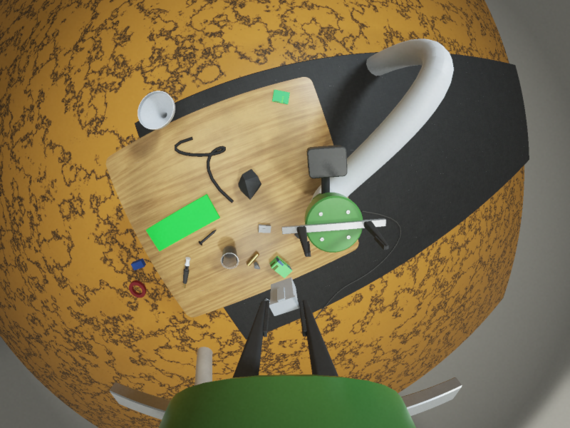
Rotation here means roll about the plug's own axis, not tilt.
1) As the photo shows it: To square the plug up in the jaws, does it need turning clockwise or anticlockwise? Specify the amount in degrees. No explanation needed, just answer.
clockwise, 21°
